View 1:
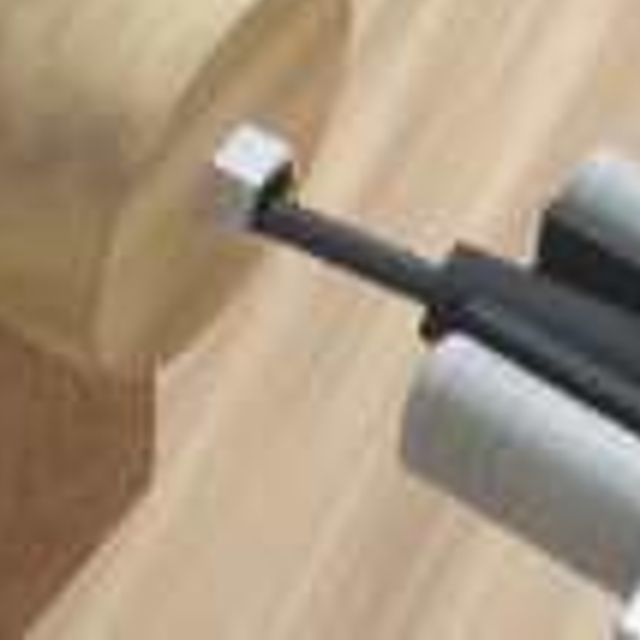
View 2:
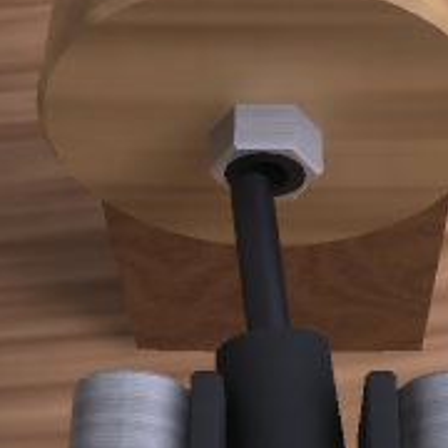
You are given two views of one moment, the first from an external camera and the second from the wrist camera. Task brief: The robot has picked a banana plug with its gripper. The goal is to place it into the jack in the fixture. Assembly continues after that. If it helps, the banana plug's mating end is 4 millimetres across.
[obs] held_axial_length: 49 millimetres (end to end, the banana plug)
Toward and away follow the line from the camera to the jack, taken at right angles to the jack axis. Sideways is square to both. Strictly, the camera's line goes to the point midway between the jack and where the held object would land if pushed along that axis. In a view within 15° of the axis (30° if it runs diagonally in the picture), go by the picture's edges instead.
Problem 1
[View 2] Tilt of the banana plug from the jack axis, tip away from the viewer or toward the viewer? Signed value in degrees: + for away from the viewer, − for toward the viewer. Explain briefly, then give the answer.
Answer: If it were straight, the banana plug would be seen about 56° from end-on
It's seen about 57° from end-on
Its back end leans 57 - 56 = 1° away from the viewer, so its tip points toward the viewer
Answer: -1

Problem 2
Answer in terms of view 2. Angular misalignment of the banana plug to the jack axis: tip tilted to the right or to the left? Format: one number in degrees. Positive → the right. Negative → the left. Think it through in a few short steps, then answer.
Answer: Tip at (250, 179)
20 mm back along its center line: (274, 373)
If it were straight, that would be at (245, 373)
The difference has a component of 29.5 px to the right
At about 11.98 px/mm, that's 29.5 / 11.98 = 2.5 mm
Its back end leans asin(2.5 / 20) = 7° that way, so its tip points to the left
Answer: -7
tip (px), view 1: (264, 212)
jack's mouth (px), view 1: (270, 198)
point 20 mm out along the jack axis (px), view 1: (454, 302)
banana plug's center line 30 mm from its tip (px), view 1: (563, 343)
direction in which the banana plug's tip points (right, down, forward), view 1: [-0.87, -0.32, 0.37]
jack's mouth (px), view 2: (264, 175)
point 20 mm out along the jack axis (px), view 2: (261, 368)
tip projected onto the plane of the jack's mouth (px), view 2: (250, 177)
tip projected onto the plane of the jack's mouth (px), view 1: (261, 210)

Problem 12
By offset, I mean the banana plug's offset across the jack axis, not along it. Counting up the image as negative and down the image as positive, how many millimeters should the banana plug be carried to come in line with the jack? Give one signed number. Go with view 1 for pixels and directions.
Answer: -1.3 mm

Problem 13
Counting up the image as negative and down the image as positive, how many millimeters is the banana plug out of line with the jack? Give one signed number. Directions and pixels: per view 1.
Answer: +1.3 mm
